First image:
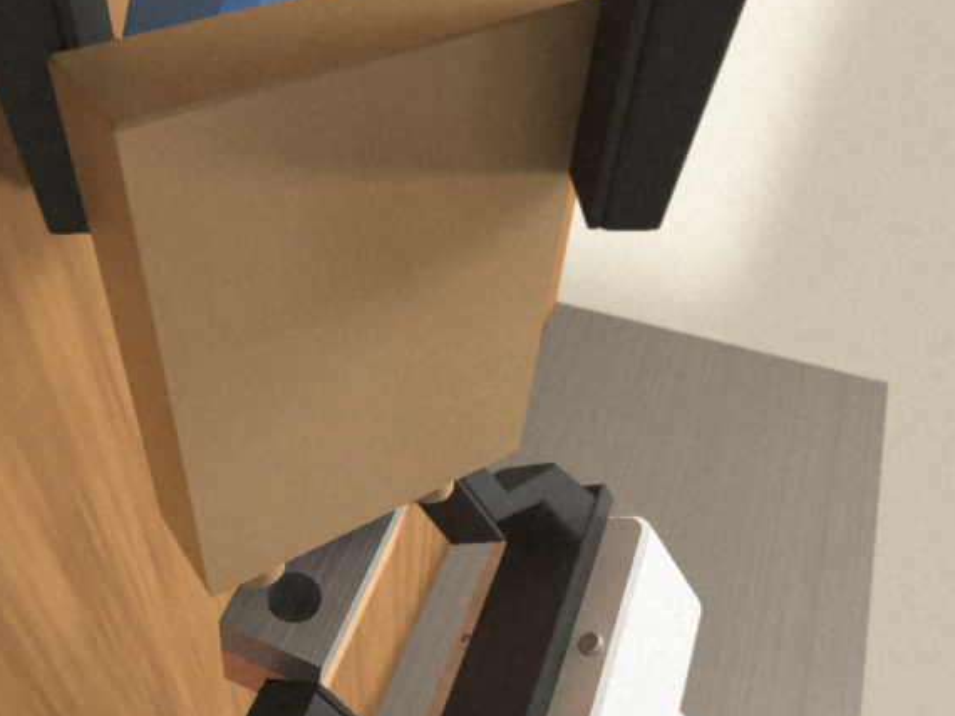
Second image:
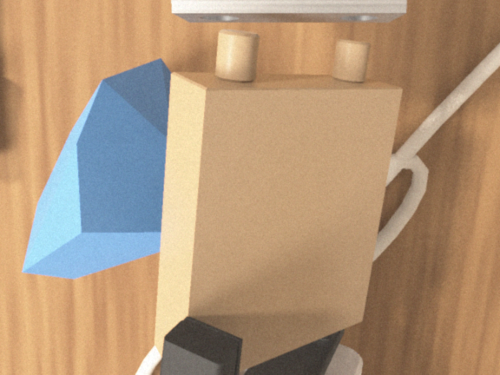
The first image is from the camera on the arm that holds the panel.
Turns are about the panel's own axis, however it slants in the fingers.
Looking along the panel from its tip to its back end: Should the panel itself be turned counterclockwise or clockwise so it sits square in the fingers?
counterclockwise
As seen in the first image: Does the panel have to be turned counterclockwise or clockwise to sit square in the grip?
clockwise
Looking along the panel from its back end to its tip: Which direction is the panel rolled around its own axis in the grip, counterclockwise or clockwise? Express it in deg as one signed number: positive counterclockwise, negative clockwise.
32
